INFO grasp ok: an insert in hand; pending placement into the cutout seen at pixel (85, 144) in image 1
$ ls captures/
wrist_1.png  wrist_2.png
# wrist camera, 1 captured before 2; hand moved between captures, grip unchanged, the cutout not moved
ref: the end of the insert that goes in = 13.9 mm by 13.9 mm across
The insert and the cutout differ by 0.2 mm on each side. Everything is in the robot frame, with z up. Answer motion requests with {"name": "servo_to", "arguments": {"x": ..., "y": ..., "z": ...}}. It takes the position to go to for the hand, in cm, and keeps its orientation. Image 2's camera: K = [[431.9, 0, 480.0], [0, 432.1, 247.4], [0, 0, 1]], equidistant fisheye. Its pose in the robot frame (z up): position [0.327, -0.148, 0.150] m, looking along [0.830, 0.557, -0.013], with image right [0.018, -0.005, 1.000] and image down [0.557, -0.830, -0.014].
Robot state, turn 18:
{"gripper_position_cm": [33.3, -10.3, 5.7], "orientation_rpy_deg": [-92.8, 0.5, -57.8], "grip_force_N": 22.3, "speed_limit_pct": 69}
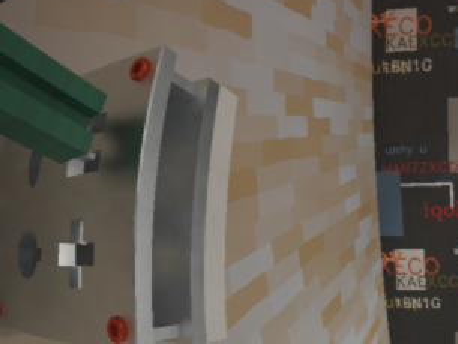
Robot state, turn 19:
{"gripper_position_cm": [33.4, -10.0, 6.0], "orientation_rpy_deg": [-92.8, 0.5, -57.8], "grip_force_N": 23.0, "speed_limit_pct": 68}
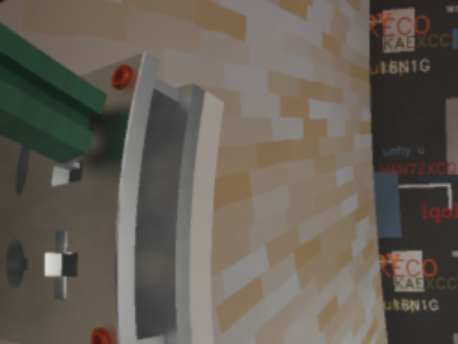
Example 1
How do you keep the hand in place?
{"name": "servo_to", "arguments": {"x": 33.4, "y": -10.0, "z": 6.0}}

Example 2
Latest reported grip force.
23.0 N
